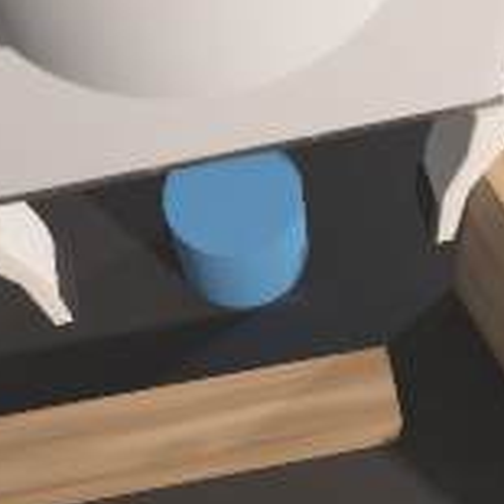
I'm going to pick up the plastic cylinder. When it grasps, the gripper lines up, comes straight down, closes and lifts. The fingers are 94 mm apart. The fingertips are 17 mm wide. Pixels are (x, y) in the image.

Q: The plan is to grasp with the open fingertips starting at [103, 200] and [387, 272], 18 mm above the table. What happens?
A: It's held firmly, and lifts cleanly.
